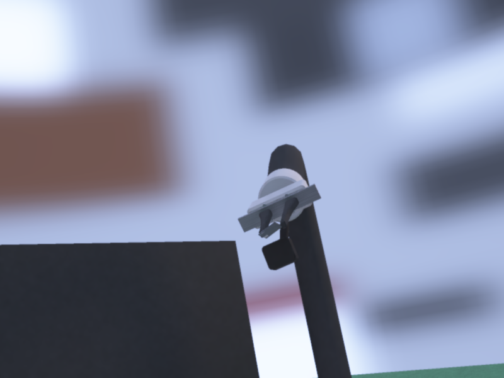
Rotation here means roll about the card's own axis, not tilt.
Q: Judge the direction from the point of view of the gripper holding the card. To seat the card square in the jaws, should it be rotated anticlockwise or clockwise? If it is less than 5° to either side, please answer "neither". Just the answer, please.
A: anticlockwise
